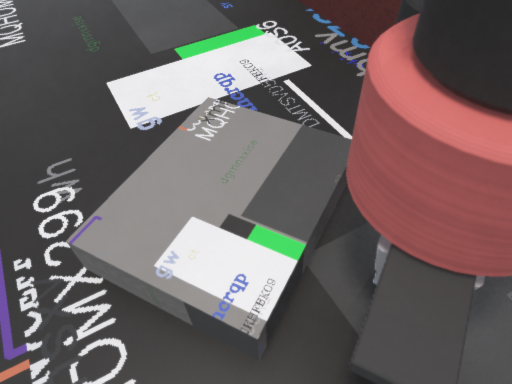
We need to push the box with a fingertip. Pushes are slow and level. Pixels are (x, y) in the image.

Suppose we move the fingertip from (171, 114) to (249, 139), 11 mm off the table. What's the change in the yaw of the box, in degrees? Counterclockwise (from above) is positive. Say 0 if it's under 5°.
-25
